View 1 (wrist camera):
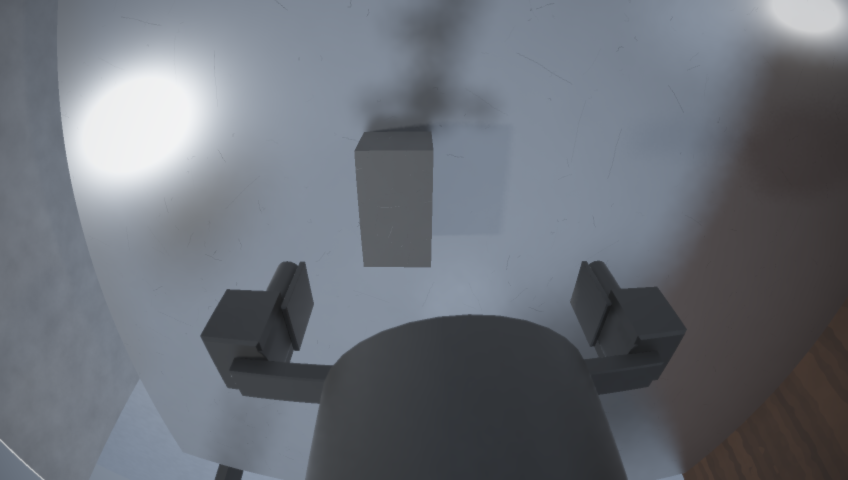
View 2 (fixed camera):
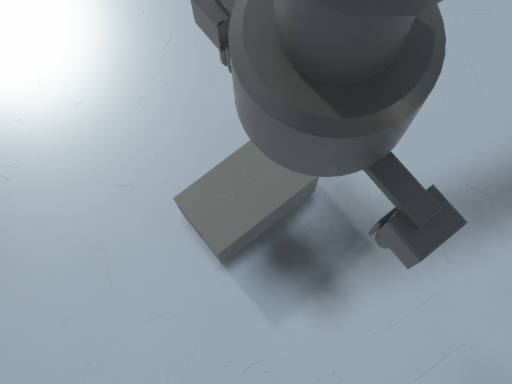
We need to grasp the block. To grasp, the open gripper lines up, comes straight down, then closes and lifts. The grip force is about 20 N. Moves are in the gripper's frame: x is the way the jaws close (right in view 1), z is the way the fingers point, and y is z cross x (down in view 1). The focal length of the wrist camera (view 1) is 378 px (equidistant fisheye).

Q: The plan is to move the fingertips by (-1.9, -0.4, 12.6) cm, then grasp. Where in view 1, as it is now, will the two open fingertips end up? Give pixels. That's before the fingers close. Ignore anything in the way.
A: (329, 159) and (482, 159)

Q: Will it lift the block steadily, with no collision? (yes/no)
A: yes

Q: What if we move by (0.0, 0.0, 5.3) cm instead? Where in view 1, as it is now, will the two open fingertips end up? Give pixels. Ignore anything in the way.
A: (335, 216) and (539, 216)

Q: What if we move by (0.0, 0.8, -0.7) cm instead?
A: (309, 310) and (576, 308)
